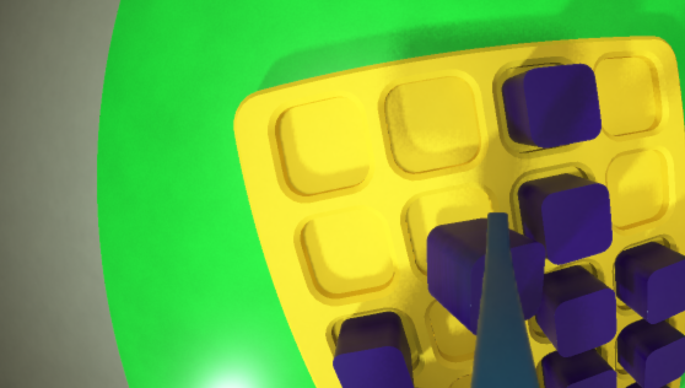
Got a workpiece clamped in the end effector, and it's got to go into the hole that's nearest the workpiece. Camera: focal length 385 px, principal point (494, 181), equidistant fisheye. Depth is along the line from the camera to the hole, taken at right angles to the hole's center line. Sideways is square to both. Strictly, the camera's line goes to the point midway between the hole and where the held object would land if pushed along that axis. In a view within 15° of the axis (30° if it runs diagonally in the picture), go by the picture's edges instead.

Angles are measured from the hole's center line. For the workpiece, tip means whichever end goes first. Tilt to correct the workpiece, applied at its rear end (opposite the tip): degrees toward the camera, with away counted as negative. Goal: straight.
12.4°
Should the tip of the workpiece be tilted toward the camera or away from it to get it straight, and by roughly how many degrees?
Away from the camera, 12.4°
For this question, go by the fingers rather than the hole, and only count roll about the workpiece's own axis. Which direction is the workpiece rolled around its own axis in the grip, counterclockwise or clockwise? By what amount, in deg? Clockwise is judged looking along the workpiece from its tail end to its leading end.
Clockwise, 5.7°
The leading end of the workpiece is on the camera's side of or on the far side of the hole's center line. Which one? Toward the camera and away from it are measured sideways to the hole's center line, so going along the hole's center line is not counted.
Far side
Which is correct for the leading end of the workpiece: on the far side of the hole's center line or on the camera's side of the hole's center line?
Far side
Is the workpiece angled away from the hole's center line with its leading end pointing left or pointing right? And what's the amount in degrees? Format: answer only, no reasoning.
Left, 17.9°
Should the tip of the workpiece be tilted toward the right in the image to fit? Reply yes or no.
yes
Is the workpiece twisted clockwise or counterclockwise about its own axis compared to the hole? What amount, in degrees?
Clockwise, 9.8°
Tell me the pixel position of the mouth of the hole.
(454, 235)
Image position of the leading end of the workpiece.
(461, 257)
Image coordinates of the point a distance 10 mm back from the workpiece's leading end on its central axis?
(478, 269)
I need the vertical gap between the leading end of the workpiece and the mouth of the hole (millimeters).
13.2 mm
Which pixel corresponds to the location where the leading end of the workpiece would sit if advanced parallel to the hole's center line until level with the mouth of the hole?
(455, 245)
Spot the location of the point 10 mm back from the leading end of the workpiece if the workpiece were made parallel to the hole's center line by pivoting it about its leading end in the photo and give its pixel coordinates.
(467, 269)
